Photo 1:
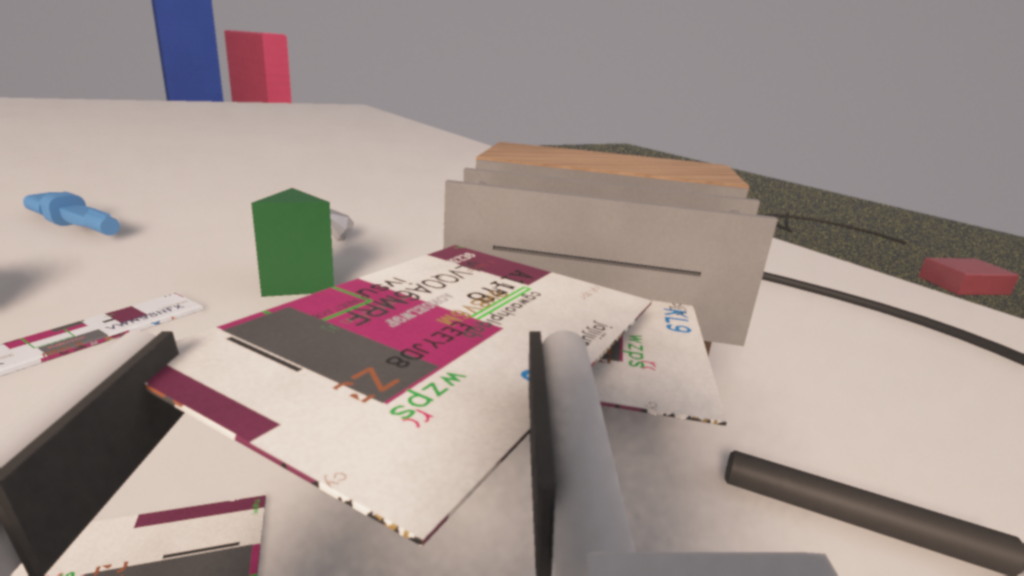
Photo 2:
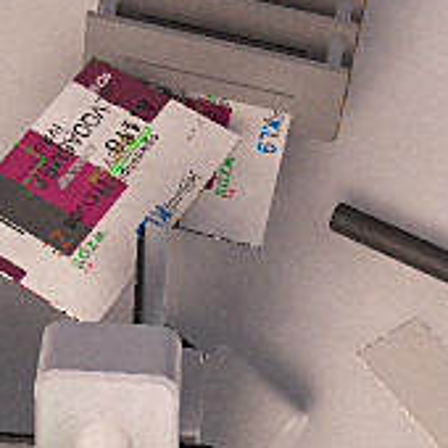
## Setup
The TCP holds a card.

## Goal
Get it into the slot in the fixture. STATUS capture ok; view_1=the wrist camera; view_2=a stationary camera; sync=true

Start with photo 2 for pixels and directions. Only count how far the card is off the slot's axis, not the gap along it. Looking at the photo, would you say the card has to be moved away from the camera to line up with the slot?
No

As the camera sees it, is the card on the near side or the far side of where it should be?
the far side

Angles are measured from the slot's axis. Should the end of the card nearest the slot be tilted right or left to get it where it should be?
left

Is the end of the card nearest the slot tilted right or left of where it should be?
right

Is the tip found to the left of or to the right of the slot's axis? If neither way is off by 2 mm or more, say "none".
Left

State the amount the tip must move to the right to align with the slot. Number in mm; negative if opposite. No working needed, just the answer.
11

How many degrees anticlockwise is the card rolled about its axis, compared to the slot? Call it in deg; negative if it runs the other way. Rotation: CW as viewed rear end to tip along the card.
-2

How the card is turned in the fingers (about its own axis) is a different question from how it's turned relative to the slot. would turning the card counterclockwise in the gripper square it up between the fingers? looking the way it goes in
yes

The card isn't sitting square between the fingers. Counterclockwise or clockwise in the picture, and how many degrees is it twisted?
Clockwise, 8°

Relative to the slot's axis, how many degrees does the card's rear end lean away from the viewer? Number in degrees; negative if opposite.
-1
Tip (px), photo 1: (545, 272)
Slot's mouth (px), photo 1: (594, 260)
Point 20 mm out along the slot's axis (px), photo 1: (590, 288)
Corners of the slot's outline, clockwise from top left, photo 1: (496, 245), (696, 271), (695, 276), (496, 250)
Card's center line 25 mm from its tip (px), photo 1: (495, 299)
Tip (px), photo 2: (166, 96)
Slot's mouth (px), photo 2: (209, 77)
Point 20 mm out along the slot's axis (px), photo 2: (196, 126)
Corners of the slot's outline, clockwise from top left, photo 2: (129, 57), (291, 95), (291, 97), (129, 60)
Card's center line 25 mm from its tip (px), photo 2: (125, 146)
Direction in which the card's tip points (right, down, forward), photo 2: [0.57, -0.53, 0.62]
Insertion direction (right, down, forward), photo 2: [0.28, -0.67, 0.69]
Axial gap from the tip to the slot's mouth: 10 mm
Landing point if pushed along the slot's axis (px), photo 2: (174, 71)
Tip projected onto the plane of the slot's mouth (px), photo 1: (550, 258)

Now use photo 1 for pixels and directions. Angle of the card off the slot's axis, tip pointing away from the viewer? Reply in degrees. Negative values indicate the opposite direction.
1
